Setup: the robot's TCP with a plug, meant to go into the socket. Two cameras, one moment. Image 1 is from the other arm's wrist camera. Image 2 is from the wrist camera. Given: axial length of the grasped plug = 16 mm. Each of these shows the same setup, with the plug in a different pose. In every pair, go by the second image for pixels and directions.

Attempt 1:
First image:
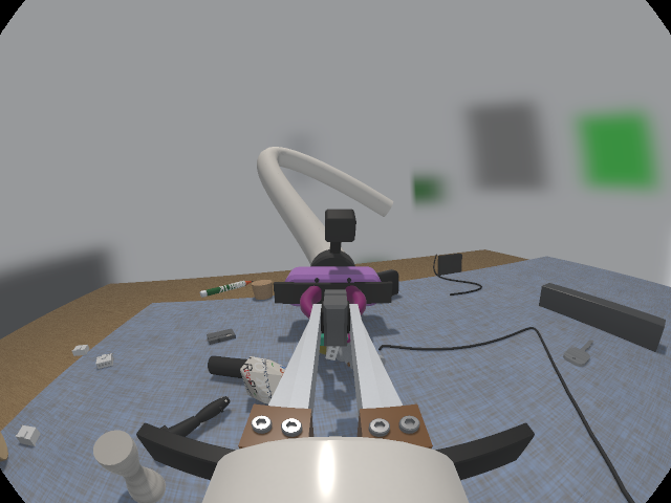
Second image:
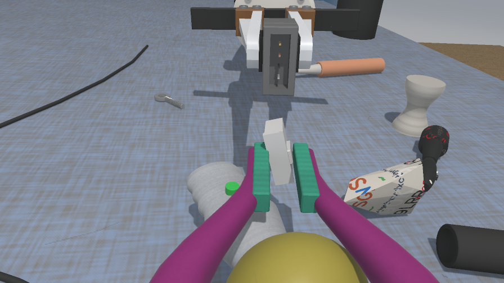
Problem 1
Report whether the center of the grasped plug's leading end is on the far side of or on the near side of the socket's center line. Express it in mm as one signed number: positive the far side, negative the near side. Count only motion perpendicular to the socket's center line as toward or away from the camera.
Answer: +31
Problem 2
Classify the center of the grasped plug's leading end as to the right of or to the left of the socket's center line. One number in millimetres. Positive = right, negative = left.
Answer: -3
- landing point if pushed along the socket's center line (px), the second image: [279, 138]

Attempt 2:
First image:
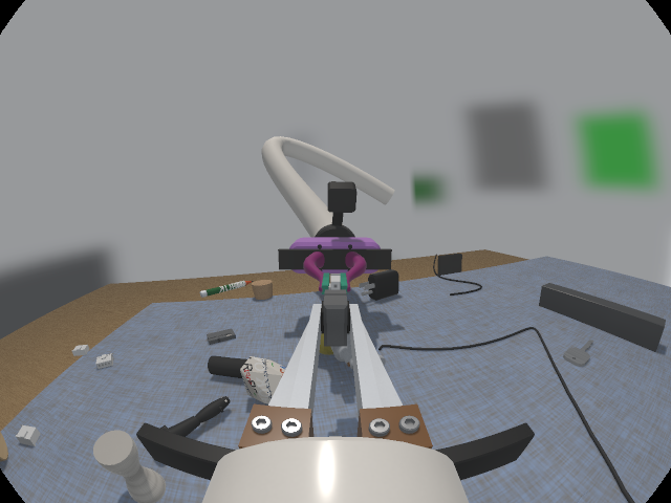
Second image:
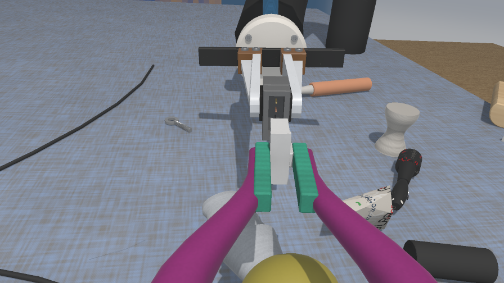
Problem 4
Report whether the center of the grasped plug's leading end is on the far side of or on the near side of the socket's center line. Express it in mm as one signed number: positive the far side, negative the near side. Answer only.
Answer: 0
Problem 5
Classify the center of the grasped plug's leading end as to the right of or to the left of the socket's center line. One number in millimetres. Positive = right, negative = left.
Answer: 0
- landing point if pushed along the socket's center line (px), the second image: [275, 116]

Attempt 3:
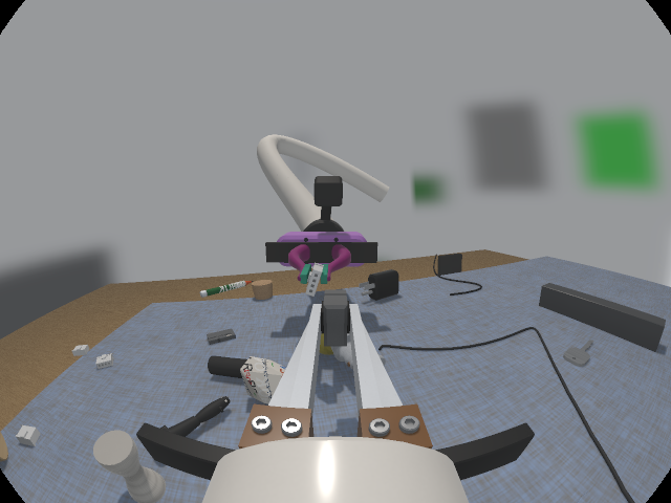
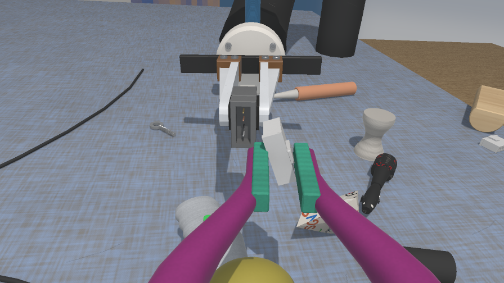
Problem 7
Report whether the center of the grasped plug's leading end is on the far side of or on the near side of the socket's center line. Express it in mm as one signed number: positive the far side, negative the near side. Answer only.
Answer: -7
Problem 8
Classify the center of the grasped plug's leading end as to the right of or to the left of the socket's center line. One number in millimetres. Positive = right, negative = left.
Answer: +16
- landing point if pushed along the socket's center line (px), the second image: [275, 113]

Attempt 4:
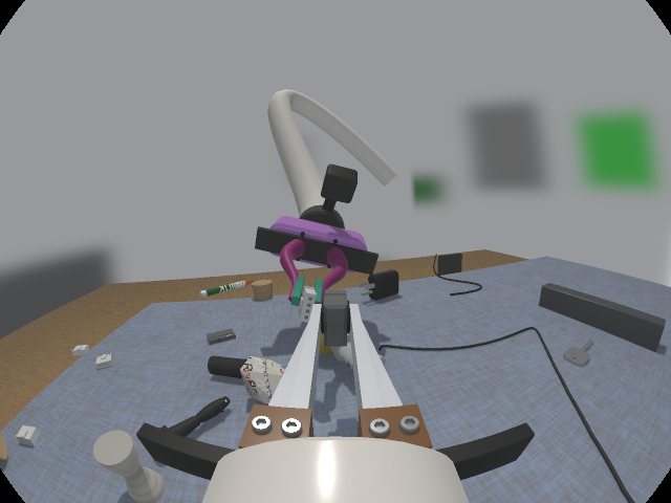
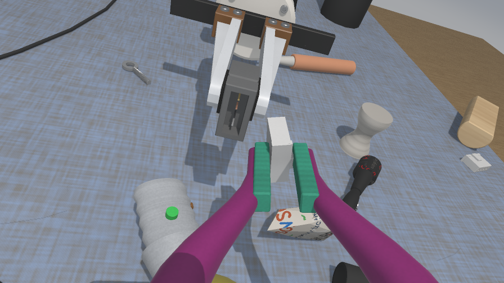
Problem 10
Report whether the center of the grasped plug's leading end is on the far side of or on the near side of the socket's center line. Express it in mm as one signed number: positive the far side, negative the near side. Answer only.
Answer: +4
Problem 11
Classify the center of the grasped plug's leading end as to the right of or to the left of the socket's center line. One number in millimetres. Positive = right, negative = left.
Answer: +17
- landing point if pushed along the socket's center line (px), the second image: [274, 128]

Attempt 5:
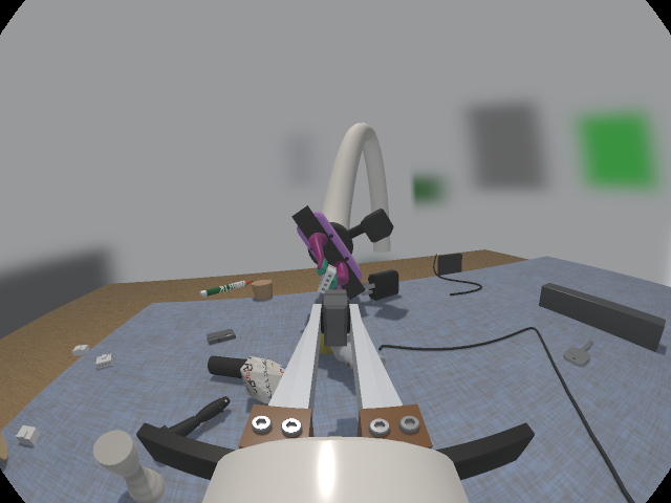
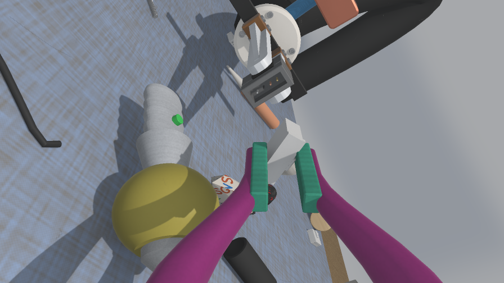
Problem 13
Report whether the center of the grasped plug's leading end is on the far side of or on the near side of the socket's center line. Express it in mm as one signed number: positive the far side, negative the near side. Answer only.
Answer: +6
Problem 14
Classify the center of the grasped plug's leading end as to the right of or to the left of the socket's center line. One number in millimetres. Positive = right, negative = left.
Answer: +4
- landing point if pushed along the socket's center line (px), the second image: [274, 97]

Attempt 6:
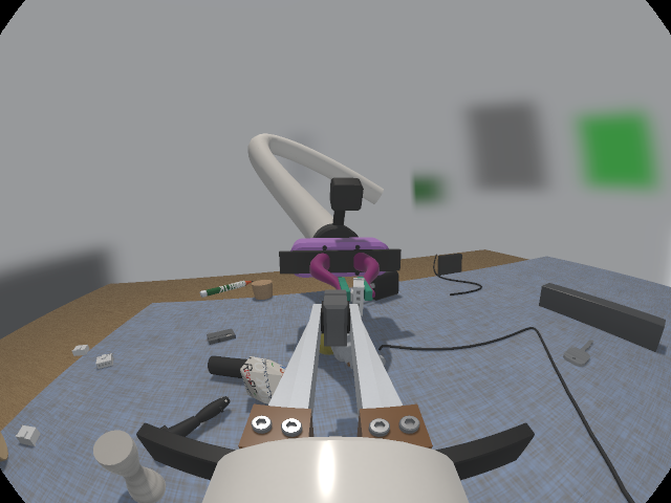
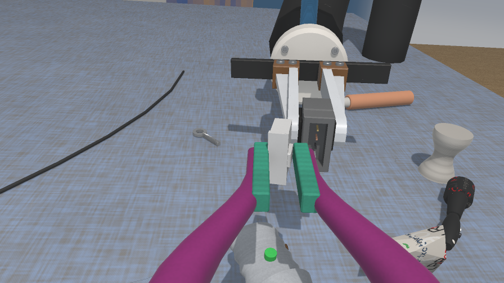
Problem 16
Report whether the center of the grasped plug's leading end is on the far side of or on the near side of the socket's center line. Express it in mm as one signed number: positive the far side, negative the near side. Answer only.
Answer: -4
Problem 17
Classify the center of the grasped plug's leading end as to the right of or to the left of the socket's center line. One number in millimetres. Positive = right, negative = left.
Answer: -14
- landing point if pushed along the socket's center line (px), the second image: [282, 136]
